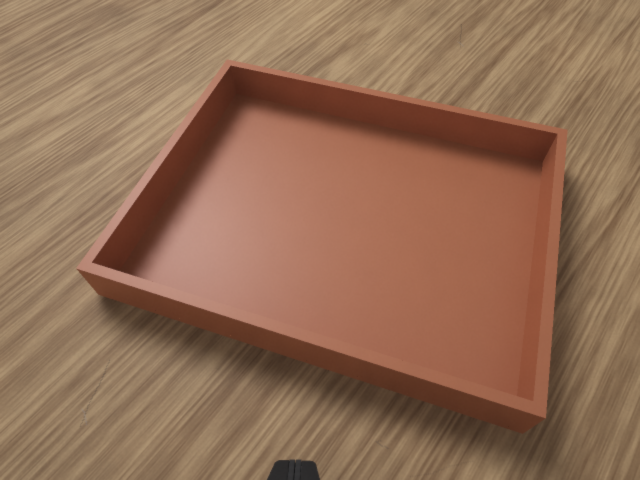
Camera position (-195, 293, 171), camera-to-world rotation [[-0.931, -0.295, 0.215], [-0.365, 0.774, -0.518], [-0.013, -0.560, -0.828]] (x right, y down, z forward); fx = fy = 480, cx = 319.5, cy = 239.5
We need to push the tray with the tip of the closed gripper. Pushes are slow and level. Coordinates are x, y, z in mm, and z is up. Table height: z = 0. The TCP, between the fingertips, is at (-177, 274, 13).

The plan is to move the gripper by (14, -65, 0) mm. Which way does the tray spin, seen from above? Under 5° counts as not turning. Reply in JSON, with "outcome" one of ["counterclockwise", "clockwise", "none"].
{"outcome": "none"}
